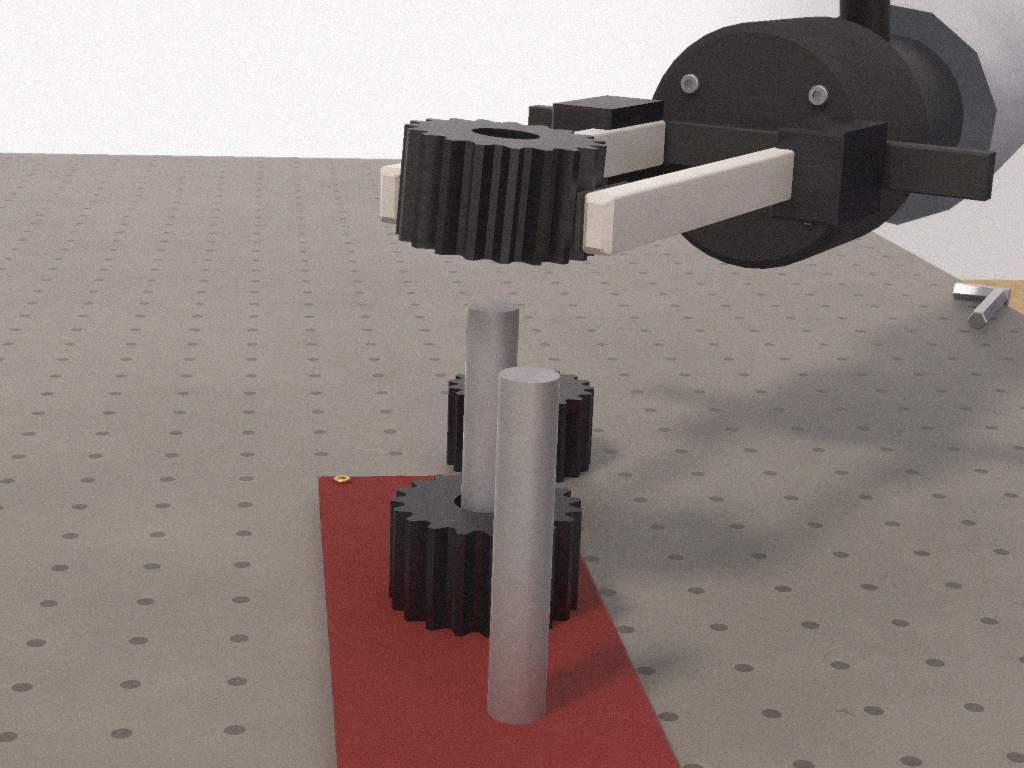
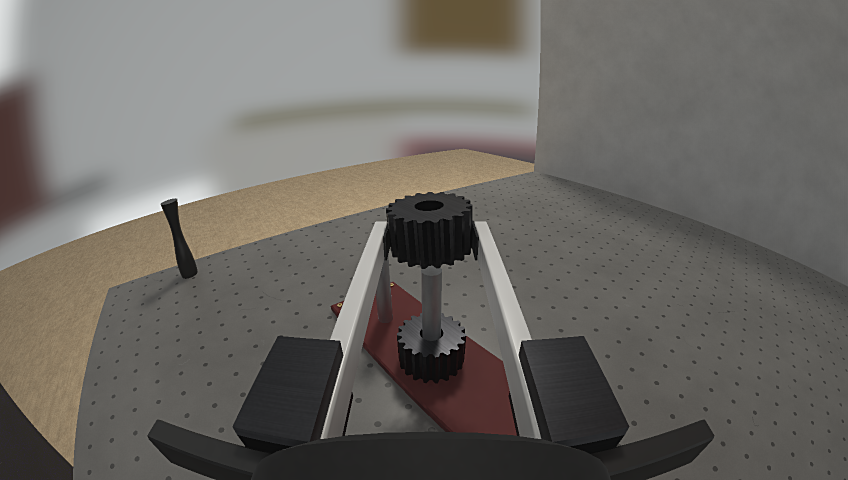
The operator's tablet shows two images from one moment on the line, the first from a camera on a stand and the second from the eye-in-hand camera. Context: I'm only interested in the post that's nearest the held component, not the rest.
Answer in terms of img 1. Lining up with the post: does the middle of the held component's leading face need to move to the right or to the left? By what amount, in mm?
0.0 mm

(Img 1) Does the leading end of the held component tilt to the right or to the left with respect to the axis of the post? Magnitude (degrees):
4° left

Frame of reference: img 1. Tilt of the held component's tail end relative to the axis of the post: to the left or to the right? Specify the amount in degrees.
4° right
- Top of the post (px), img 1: [493, 306]
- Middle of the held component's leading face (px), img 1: [495, 242]
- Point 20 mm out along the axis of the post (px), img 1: [496, 203]
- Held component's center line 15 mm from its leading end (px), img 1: [502, 164]
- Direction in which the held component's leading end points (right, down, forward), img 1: [-0.10, 0.96, 0.27]
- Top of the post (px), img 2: [431, 270]
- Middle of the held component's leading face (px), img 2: [431, 247]
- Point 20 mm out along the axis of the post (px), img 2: [431, 232]
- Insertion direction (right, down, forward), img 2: [0.00, 0.91, 0.42]
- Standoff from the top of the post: 12.4 mm
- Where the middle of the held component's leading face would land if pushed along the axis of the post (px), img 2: [431, 270]
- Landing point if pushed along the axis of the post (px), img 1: [493, 306]
